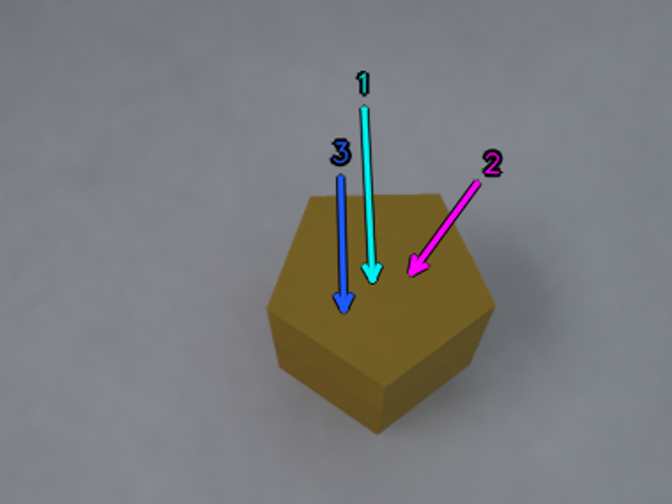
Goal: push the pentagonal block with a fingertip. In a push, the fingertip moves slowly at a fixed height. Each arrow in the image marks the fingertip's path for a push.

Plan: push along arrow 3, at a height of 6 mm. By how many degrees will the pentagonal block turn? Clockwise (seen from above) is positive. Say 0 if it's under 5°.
-27
